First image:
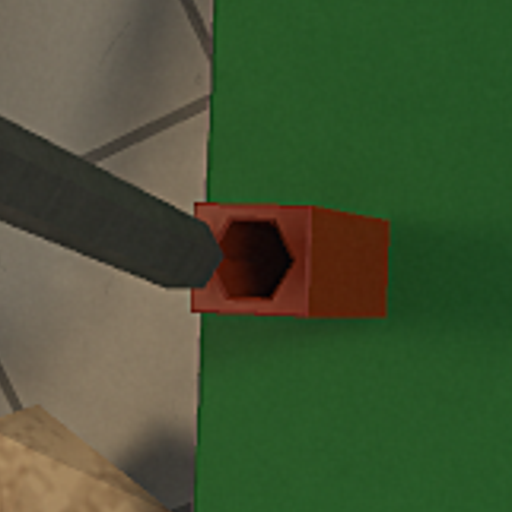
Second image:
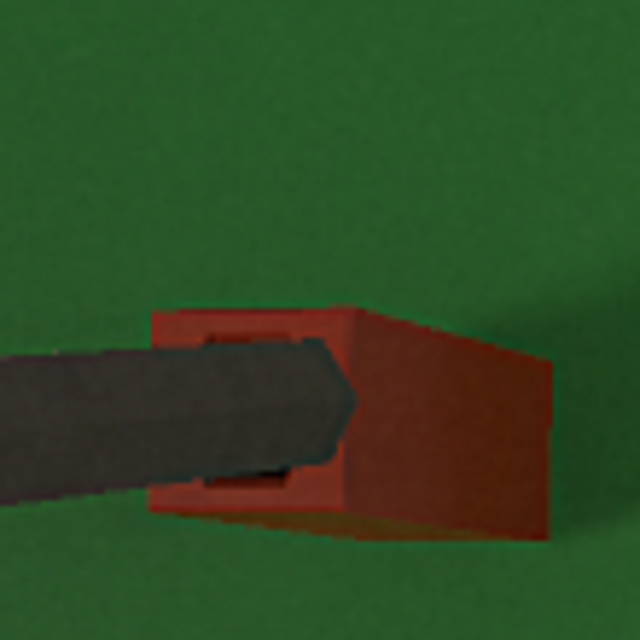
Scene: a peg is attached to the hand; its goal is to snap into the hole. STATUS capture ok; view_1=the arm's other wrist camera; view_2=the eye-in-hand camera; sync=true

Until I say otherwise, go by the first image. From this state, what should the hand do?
Tilt the peg's tail end 8 degrees down in the image, pivoting on its tip. Shift the peg 6 mm towards the camera. Then slide it straight in.
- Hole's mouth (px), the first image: (249, 259)
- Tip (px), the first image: (187, 256)
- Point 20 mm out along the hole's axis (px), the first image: (185, 253)
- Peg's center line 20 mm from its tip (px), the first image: (118, 224)
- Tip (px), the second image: (295, 402)
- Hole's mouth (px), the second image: (246, 410)
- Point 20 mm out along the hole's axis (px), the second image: (90, 379)
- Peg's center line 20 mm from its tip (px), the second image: (138, 416)
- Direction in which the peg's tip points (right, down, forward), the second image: [0.35, -0.16, 0.92]
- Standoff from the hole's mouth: 5 mm
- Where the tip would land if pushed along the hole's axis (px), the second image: (328, 409)
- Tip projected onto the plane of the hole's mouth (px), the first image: (202, 258)
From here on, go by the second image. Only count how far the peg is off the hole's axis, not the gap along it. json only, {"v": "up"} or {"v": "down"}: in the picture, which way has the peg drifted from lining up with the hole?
{"v": "up"}
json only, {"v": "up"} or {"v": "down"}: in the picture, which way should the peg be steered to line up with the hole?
{"v": "down"}
